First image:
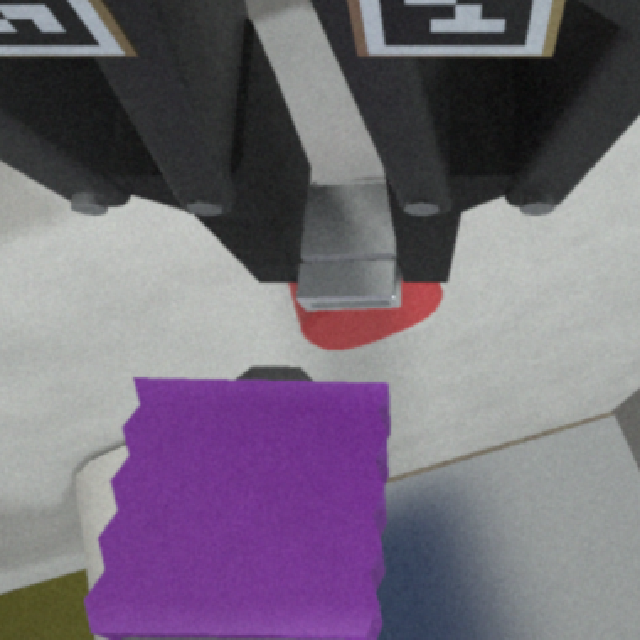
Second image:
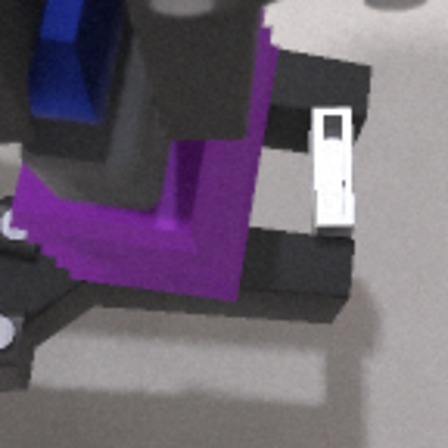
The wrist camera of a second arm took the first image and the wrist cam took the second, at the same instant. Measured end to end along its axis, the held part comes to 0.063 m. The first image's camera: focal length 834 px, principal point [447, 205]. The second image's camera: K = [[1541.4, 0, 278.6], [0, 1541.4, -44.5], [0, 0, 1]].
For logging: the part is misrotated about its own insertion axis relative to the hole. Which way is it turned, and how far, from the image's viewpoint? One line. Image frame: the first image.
clockwise 10.1 degrees

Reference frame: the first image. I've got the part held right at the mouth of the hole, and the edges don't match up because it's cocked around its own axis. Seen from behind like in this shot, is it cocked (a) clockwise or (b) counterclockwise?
a

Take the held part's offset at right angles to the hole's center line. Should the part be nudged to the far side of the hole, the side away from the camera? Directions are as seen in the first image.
Yes

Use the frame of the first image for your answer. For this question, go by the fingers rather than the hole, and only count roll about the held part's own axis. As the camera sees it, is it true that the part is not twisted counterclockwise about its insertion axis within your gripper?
Yes

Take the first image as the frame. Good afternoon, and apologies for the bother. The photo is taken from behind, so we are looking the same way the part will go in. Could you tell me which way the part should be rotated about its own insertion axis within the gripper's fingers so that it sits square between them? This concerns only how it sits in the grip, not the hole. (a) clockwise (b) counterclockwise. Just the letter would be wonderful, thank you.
b

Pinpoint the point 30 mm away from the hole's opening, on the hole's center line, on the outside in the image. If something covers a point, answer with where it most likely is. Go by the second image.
[340, 104]

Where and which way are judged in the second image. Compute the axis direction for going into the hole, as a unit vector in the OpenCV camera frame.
[0.00, 0.38, 0.92]

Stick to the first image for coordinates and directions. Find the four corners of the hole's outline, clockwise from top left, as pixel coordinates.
[305, 303], [388, 300], [391, 305], [310, 308]

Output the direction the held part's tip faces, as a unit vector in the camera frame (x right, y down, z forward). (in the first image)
[0.01, -0.84, 0.54]

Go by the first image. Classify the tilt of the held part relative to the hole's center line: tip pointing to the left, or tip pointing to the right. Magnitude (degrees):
right, 0.8°

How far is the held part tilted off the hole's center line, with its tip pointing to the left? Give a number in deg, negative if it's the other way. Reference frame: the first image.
-0.8

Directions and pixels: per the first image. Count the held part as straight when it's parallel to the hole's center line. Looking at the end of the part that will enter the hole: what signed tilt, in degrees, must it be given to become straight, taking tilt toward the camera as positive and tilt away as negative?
6.8°

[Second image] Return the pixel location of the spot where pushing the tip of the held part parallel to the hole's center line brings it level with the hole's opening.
[191, 200]

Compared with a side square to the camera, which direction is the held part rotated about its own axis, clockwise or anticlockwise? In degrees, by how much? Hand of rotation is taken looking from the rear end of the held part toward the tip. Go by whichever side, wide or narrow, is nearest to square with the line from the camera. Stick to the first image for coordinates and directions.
anticlockwise, 9.8°

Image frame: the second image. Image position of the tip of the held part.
[184, 171]

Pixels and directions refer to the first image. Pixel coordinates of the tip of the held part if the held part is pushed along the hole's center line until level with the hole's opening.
[287, 262]

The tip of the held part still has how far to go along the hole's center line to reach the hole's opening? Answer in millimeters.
17 mm

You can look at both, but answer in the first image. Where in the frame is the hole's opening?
[348, 304]

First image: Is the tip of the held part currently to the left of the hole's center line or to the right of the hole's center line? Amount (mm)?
left, 11 mm

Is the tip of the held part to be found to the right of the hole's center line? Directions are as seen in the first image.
no

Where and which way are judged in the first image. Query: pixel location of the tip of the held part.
[277, 367]

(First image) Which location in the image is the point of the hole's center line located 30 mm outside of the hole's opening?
[336, 480]

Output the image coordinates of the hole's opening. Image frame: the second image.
[333, 165]

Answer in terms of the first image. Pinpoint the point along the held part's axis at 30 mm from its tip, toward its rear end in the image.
[249, 589]
